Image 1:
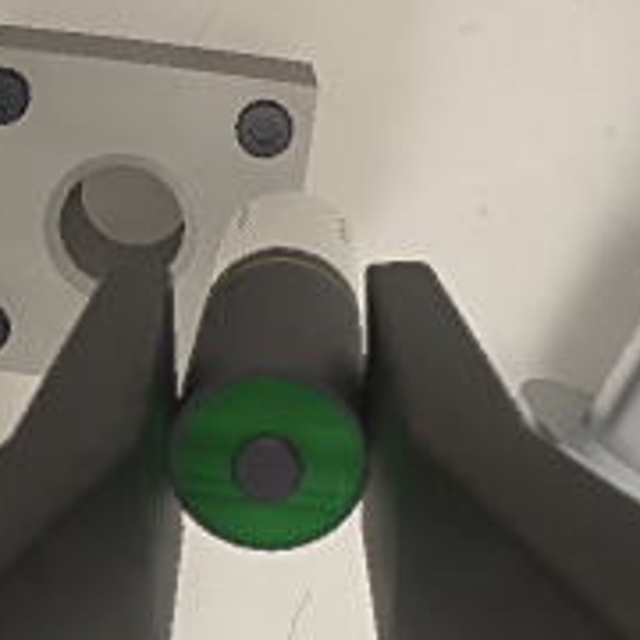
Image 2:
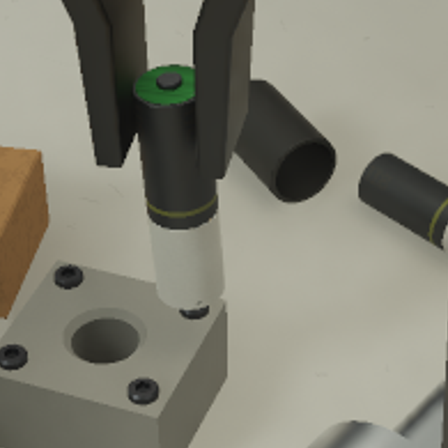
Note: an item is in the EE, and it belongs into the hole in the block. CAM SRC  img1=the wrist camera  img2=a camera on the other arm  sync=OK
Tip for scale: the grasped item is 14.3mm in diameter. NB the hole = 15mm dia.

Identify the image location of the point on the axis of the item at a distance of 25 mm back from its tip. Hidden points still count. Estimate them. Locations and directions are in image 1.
(280, 338)
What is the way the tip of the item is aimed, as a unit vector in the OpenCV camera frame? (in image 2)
[0.09, 0.71, 0.70]
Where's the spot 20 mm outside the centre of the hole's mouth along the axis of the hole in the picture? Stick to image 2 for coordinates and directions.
(98, 263)
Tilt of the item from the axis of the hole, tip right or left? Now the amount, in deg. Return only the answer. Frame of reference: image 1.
3° right
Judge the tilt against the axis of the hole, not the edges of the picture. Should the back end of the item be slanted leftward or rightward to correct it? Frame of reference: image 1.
It should be slanted rightward.
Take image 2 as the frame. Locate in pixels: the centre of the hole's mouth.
(104, 335)
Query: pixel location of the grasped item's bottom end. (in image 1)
(288, 256)
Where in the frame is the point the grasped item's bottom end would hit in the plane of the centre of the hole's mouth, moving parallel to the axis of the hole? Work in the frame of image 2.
(193, 344)
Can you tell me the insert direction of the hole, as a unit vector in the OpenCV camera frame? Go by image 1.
[0.00, -0.38, 0.92]
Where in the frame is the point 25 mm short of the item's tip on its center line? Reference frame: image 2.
(181, 191)
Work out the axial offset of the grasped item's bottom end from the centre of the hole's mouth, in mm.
16
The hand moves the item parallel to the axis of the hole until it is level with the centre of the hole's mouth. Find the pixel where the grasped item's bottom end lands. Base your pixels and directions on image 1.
(285, 220)
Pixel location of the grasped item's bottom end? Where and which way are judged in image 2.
(191, 288)
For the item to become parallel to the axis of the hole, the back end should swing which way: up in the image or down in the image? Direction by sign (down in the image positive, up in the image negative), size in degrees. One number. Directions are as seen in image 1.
-1
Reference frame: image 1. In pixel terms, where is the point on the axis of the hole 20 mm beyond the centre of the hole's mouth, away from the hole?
(99, 278)
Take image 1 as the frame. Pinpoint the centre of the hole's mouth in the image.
(120, 230)
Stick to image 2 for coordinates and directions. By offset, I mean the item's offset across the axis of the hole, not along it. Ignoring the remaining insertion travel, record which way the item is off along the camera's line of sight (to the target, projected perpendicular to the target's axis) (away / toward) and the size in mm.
Toward, 5 mm
